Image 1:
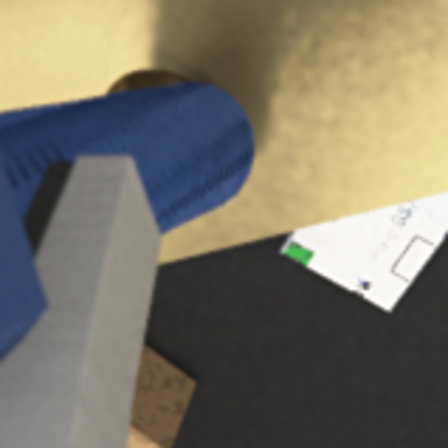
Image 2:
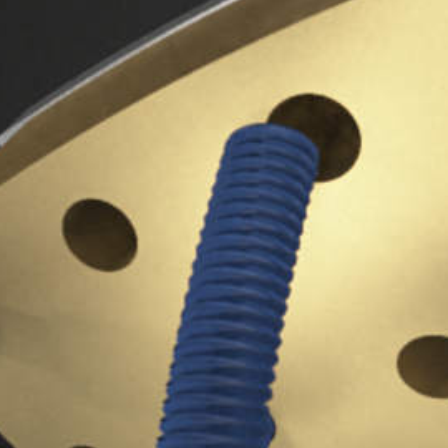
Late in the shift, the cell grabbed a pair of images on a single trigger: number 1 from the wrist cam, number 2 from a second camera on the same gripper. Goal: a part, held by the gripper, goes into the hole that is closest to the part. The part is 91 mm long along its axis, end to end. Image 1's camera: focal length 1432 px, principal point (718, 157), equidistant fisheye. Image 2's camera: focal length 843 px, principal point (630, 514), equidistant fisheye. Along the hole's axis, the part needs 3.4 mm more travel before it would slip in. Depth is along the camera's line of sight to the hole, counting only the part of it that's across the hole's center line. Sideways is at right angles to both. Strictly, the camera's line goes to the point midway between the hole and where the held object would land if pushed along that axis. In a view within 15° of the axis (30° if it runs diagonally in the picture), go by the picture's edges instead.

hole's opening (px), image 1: (161, 126)
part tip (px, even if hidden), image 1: (195, 145)
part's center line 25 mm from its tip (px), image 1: (126, 167)
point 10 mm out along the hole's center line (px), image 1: (136, 171)
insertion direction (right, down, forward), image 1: [-0.02, -0.54, 0.84]
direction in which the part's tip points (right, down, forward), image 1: [-0.06, -0.10, 0.99]
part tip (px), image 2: (273, 149)
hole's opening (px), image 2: (312, 139)
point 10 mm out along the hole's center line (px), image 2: (293, 169)
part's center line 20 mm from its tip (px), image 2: (245, 259)
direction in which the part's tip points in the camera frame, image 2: [0.03, -0.98, 0.20]
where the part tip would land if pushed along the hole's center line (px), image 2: (279, 139)
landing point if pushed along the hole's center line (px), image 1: (203, 130)
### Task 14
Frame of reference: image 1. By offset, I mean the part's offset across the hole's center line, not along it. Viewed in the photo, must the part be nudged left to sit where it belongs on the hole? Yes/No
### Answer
Yes
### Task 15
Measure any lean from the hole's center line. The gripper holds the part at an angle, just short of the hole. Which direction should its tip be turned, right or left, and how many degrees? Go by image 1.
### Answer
Left, 13 degrees
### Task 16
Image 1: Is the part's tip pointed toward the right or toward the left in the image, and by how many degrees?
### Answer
Toward the right, 13°
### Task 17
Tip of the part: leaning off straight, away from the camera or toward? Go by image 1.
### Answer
Away
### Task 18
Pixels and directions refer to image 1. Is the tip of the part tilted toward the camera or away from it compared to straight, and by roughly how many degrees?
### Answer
Away from the camera, 24°
